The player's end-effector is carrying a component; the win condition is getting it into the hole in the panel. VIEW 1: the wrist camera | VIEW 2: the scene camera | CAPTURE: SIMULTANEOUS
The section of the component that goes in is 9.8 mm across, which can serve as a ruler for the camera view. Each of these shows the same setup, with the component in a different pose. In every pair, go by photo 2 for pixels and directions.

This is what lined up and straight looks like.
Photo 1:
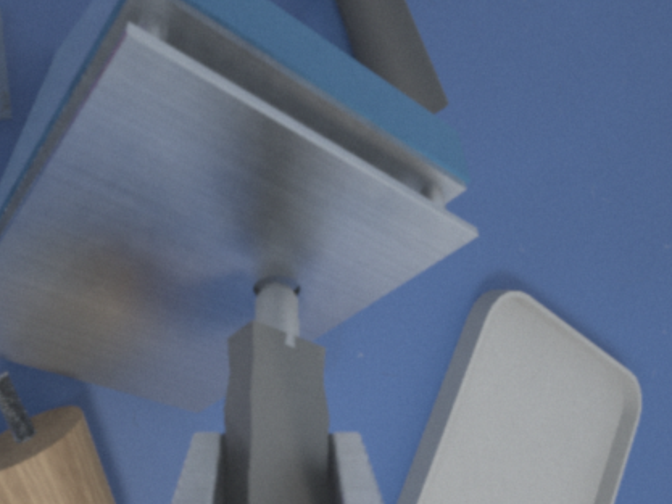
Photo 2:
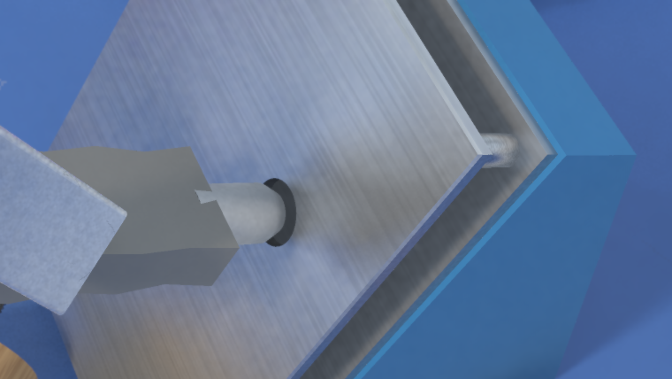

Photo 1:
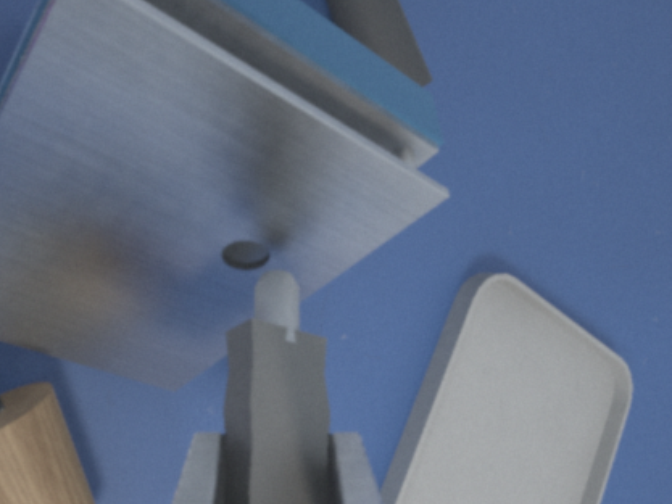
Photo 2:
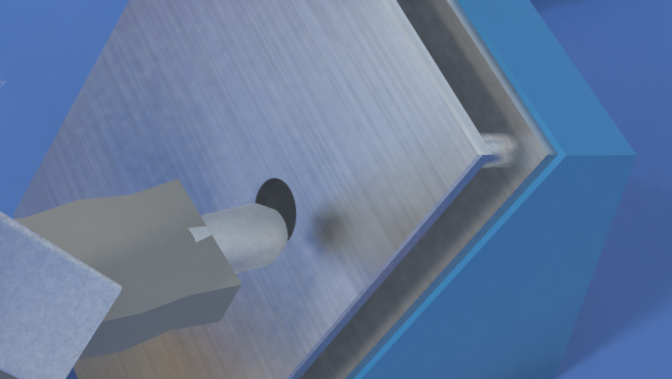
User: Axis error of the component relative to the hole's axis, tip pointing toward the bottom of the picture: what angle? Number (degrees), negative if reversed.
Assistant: -9.5
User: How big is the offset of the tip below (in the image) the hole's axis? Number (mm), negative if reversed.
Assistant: 2.9
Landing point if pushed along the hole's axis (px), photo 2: x=301, y=228

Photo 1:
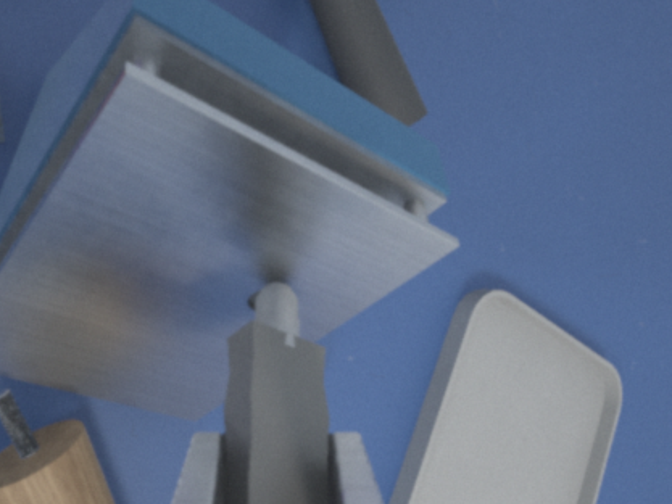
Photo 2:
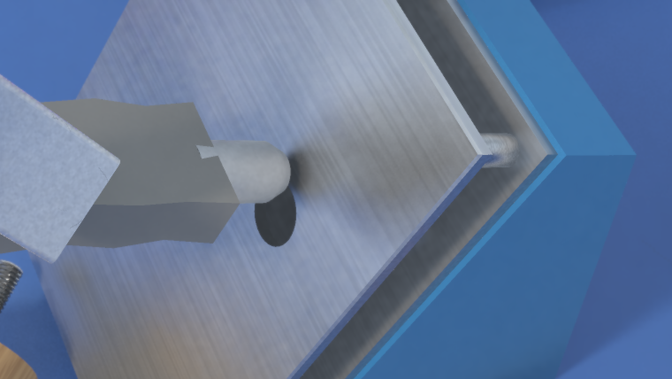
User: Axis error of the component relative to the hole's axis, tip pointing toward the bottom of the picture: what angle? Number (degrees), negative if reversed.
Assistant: 0.5
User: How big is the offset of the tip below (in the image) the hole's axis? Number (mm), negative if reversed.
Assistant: -6.5
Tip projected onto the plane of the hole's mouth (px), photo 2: x=286, y=171
